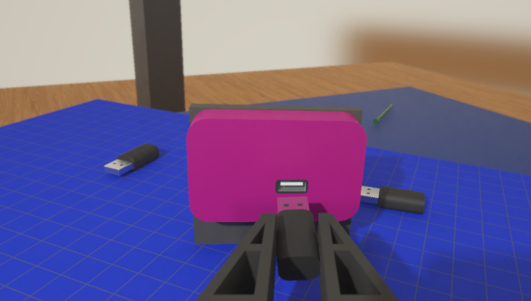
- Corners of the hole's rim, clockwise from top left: (277, 181), (306, 181), (305, 191), (277, 191)
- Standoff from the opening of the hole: 13.9 mm
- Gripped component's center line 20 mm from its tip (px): (295, 233)

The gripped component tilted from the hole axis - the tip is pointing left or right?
Right
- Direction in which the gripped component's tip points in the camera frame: [-0.07, -0.43, 0.90]

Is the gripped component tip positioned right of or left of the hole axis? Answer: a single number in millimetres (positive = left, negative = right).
0.8

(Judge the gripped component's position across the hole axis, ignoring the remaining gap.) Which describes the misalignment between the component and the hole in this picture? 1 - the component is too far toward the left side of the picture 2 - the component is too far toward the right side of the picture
1
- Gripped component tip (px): (292, 201)
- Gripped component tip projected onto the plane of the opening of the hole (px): (289, 185)

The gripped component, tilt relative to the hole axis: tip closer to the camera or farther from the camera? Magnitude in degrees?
6° closer

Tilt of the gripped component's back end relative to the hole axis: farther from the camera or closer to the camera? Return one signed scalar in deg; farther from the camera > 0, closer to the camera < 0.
6
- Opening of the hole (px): (291, 186)
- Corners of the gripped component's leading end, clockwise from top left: (277, 197), (307, 196), (307, 205), (277, 206)
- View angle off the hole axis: 27°
